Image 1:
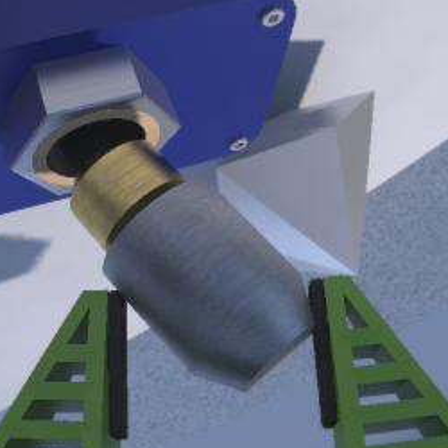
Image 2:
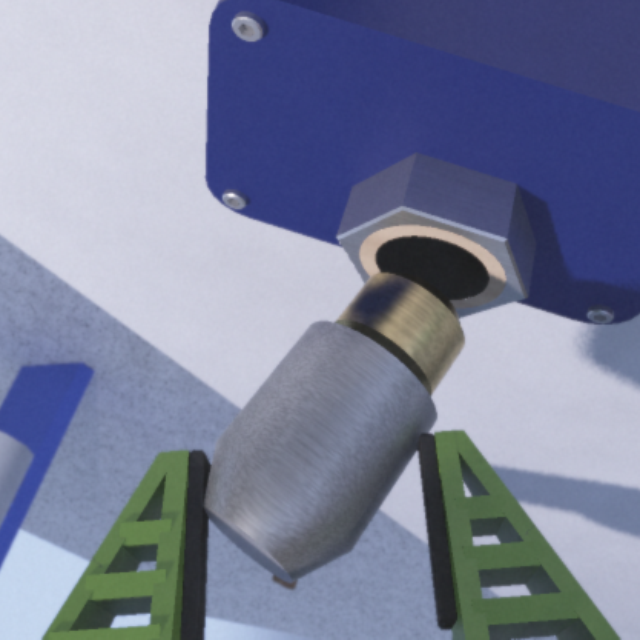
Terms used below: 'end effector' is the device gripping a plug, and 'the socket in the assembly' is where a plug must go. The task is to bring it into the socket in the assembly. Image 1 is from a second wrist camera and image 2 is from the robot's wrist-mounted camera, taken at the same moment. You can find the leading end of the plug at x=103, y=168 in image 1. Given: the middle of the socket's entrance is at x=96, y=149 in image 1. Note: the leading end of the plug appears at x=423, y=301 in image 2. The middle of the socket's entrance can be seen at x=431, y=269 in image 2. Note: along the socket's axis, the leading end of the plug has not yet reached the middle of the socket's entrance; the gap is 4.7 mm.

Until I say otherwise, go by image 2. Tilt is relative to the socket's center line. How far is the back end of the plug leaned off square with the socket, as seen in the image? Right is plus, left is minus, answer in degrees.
-20.3°
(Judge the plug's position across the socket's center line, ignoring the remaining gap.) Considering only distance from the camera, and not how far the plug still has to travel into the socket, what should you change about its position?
Move it closer to the camera
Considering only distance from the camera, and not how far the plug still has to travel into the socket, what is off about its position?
It is too far from the camera
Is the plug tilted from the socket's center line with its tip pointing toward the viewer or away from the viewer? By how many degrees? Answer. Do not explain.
0.0°
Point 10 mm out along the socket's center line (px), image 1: x=114, y=201
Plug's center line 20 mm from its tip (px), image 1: x=184, y=258
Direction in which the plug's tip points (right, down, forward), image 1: [-0.68, -0.61, 0.41]
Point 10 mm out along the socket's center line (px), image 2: x=417, y=328
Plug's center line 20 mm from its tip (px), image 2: x=345, y=409
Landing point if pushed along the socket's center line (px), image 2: x=430, y=274
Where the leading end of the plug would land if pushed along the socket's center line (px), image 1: x=95, y=144
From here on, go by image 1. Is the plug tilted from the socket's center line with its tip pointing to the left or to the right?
Left
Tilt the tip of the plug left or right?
Right
